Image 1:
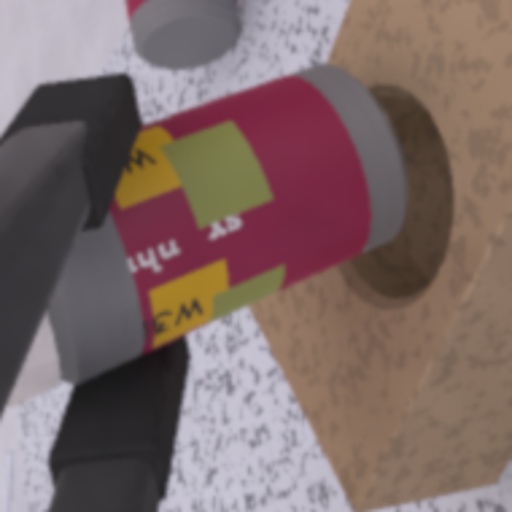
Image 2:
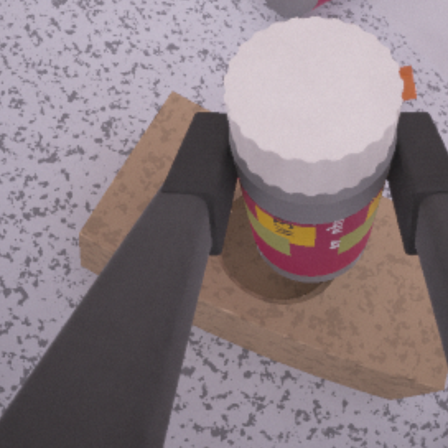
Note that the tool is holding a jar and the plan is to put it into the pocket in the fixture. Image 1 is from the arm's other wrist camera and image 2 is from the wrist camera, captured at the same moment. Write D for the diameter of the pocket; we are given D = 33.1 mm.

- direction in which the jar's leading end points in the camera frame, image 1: [0.85, -0.28, 0.45]
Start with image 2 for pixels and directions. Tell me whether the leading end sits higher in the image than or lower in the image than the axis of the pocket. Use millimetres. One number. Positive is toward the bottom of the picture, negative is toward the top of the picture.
-2.0
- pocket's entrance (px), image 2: (279, 239)
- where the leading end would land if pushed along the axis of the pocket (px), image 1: (382, 149)
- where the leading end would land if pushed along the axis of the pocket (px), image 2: (305, 236)
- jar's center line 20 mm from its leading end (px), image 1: (251, 192)
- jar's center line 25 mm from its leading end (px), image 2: (311, 193)
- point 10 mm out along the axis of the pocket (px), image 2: (292, 227)
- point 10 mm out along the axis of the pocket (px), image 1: (330, 196)
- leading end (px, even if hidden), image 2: (311, 230)
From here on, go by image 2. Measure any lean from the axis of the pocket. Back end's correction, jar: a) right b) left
a
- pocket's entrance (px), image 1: (381, 195)
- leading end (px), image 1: (358, 149)
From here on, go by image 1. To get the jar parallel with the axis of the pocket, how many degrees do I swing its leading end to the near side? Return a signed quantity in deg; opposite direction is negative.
-5
